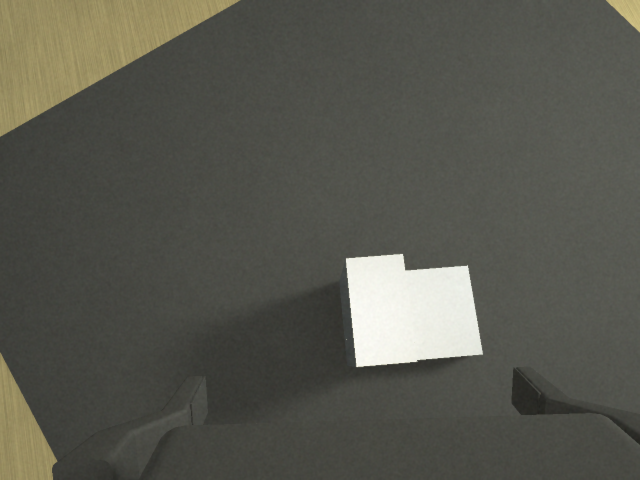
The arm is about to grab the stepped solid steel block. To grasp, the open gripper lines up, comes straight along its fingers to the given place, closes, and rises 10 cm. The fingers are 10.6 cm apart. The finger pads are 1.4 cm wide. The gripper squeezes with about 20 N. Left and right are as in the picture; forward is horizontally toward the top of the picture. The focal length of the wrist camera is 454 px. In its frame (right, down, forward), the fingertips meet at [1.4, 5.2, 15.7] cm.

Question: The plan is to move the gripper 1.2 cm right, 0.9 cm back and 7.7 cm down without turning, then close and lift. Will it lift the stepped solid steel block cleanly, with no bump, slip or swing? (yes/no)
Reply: no

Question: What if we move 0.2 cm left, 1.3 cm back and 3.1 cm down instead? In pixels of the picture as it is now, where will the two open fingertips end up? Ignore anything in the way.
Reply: [218, 423] and [479, 415]

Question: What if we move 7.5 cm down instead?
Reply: [241, 383] and [450, 377]
